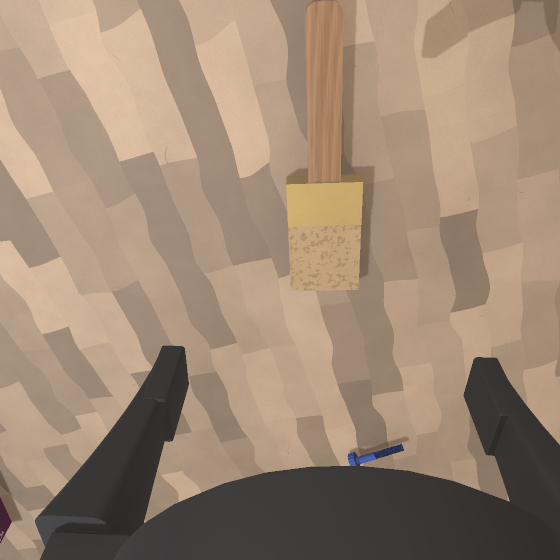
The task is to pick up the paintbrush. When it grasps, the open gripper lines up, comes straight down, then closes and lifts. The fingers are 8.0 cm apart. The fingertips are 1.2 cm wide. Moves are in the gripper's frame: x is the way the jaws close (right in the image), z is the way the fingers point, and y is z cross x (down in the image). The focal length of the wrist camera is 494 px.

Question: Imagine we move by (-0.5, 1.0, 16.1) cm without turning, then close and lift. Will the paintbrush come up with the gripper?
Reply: Yes
